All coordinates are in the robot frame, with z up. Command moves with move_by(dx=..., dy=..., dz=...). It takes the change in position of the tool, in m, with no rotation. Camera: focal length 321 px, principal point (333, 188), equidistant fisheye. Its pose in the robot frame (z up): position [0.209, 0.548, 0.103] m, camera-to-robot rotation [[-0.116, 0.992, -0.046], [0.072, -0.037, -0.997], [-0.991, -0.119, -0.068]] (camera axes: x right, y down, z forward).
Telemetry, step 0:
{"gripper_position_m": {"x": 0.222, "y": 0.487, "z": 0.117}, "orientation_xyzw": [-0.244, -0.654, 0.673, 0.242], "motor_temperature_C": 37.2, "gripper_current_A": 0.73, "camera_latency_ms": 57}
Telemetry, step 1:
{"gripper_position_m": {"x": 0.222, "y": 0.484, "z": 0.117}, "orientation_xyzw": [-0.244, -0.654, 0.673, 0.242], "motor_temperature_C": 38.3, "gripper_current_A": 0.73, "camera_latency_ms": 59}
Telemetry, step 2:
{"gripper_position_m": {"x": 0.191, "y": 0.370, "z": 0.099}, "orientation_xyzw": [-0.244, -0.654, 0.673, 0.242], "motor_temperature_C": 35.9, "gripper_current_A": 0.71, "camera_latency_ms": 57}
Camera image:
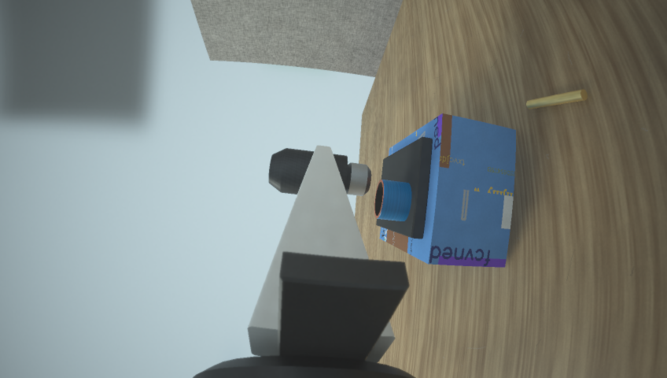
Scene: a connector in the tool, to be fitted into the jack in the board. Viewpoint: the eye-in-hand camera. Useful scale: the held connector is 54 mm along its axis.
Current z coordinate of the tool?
0.099 m
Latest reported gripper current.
0.71 A
